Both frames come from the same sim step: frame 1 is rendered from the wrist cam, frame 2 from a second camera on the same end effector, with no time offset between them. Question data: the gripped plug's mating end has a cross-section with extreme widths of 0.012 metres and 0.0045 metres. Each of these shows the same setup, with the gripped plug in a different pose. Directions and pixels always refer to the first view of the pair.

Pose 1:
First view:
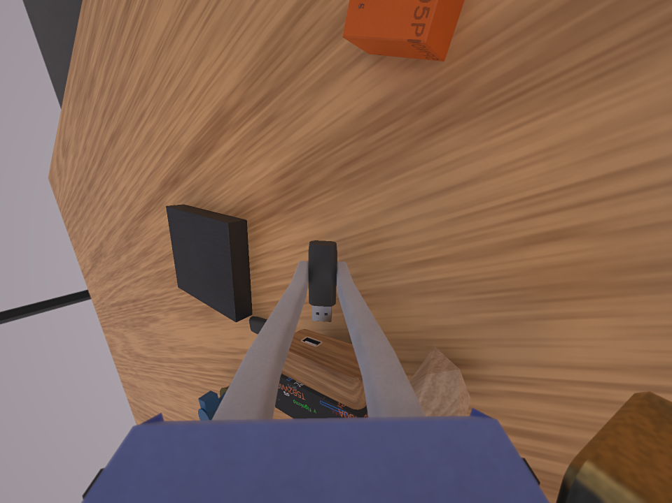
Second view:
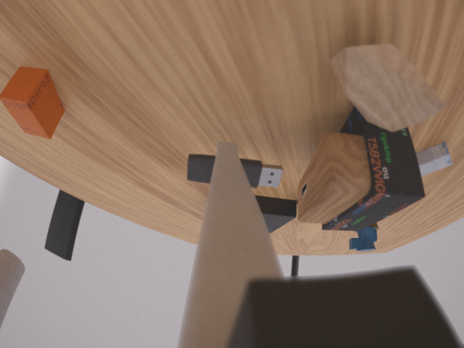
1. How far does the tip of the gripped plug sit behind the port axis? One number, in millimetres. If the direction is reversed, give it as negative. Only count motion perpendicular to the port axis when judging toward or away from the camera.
-2.7

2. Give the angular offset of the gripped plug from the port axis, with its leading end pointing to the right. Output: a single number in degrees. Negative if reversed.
-5

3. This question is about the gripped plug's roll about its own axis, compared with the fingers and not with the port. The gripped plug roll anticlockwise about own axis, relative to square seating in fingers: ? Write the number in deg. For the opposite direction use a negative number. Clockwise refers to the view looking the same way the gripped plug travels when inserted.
-6

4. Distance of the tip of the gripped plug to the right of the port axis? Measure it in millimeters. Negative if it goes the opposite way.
8.1
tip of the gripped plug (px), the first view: (322,319)

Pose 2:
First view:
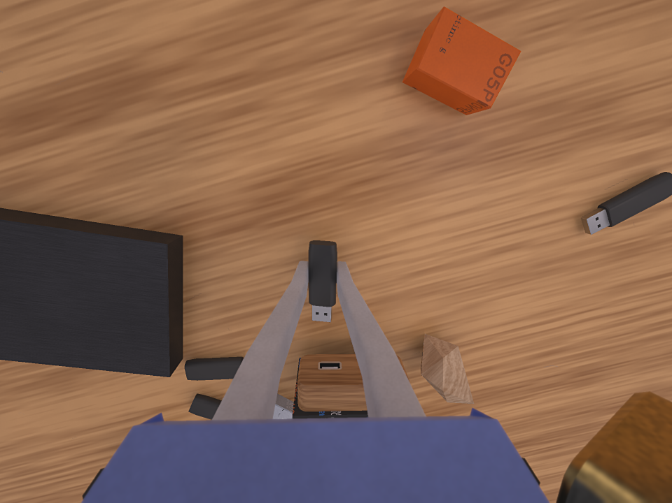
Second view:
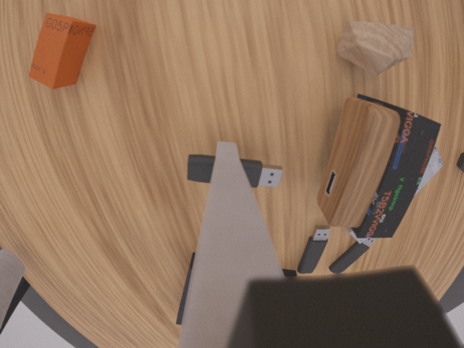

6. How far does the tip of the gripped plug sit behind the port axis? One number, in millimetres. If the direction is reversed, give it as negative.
11.1

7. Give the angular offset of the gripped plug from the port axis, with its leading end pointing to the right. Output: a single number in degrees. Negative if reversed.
0

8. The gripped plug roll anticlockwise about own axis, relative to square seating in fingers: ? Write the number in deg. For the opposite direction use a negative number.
-10

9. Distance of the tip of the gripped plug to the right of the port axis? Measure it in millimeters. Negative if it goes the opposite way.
-5.3
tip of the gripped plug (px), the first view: (322,319)

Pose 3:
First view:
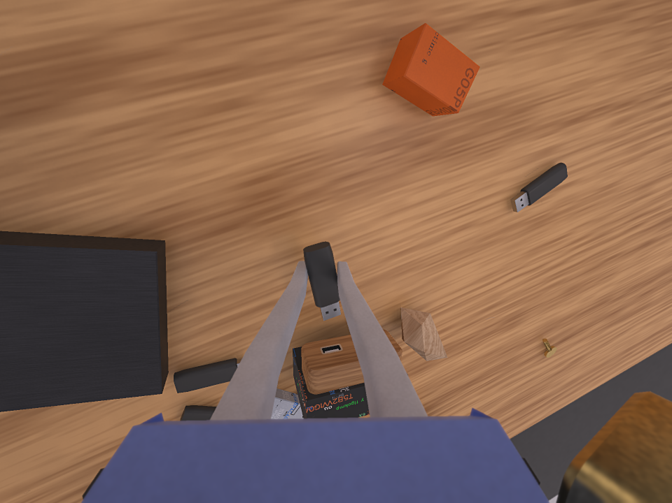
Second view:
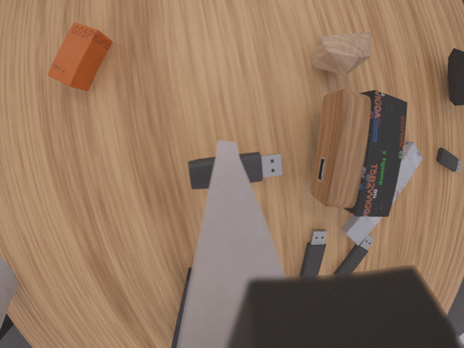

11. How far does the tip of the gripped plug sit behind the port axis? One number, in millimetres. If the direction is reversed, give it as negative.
1.8

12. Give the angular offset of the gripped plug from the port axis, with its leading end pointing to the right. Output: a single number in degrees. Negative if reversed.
10

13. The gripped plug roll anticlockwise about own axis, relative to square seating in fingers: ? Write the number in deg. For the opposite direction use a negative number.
18

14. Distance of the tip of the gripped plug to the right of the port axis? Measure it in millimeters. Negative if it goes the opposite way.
-0.5
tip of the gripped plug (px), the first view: (331,315)

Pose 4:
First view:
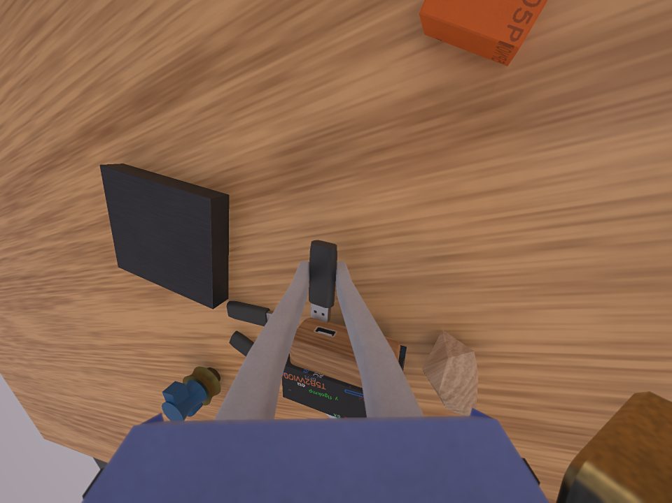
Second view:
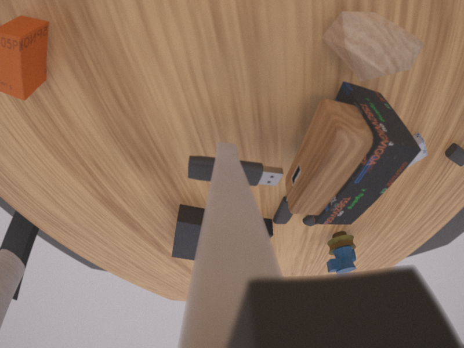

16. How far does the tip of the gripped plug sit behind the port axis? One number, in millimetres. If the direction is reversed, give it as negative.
1.5

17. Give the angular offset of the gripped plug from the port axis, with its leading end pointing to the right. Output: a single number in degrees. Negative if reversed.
-2

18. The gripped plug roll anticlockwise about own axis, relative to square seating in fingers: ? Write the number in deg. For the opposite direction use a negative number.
-28

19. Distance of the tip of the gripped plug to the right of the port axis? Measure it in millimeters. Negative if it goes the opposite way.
-3.2
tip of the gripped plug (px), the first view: (320,318)
